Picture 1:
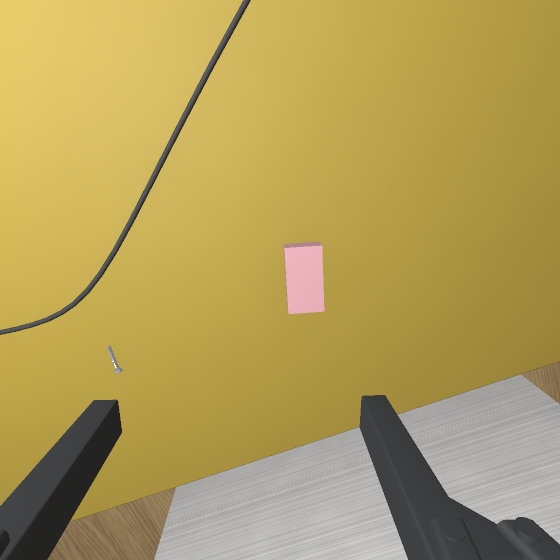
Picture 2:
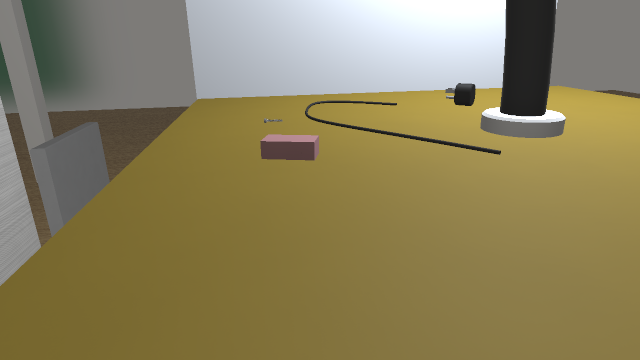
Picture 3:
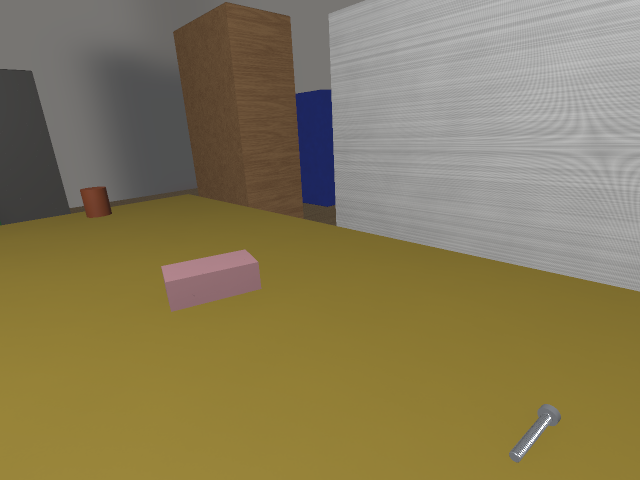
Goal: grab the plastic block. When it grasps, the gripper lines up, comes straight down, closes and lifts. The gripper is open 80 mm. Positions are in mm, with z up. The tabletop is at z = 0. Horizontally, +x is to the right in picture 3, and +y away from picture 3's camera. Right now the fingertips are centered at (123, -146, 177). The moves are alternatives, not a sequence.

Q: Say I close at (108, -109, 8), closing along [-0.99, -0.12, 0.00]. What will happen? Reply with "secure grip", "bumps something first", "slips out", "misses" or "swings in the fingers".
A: secure grip

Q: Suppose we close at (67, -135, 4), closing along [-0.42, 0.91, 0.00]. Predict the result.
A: The fingers miss it, and close on air.

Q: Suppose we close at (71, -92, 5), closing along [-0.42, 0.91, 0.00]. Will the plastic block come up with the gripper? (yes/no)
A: no
